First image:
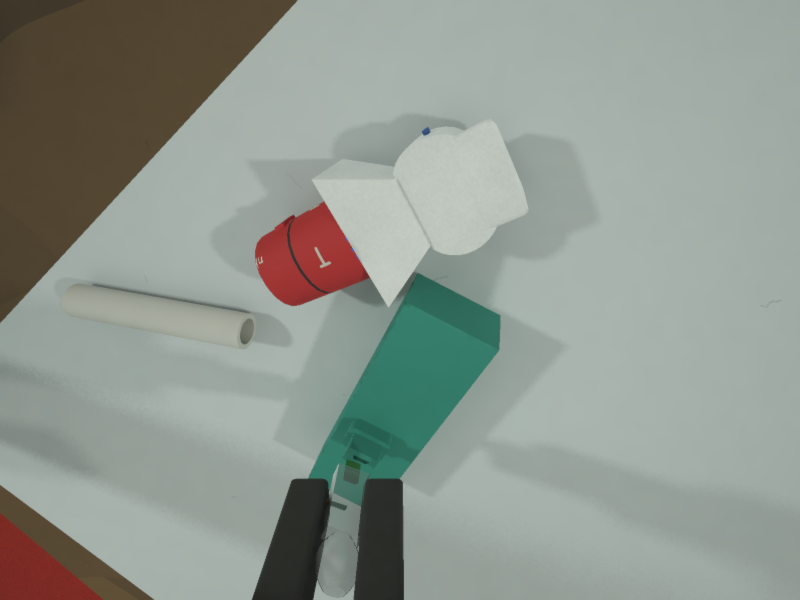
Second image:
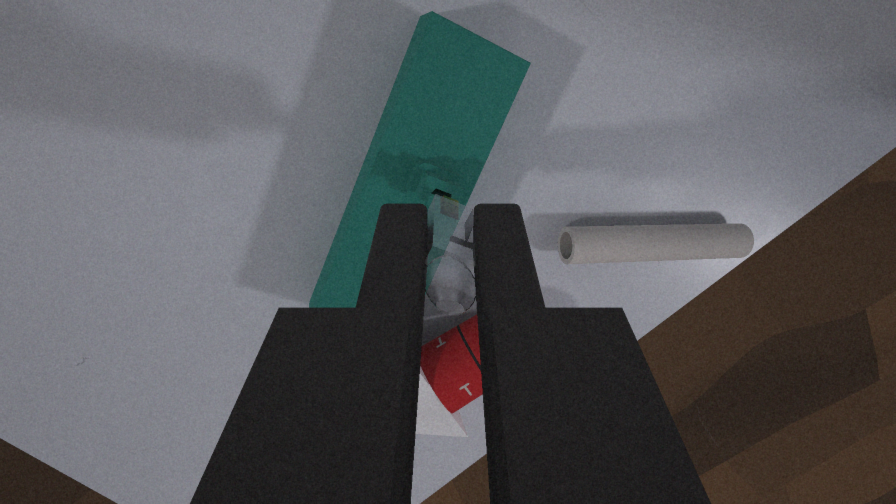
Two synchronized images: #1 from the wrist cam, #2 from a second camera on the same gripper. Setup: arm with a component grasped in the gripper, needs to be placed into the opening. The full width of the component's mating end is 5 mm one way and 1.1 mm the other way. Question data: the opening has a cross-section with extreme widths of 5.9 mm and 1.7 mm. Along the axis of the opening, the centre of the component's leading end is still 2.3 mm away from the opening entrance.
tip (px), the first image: [353, 462]
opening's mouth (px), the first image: [360, 460]
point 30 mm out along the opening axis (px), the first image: [327, 550]
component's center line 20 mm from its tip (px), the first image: [345, 511]
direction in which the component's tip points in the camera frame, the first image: [0.00, -0.32, 0.95]
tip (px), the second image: [450, 199]
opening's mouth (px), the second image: [442, 194]
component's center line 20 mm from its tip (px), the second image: [450, 240]
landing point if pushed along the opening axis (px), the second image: [448, 197]
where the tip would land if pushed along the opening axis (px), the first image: [355, 457]
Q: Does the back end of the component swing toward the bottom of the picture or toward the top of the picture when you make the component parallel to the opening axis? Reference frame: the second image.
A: up
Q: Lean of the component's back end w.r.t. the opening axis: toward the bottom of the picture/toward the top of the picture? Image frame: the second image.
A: down
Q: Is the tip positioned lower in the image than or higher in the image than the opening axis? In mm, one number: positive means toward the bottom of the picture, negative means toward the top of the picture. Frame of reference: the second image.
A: 0.9
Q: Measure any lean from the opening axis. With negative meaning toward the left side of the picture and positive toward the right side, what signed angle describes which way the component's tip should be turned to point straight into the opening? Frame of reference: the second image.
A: -12°
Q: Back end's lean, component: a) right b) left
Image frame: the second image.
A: b
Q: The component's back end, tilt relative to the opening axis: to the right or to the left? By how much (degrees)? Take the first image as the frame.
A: 8 deg right
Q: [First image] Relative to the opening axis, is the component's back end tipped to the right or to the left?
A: right
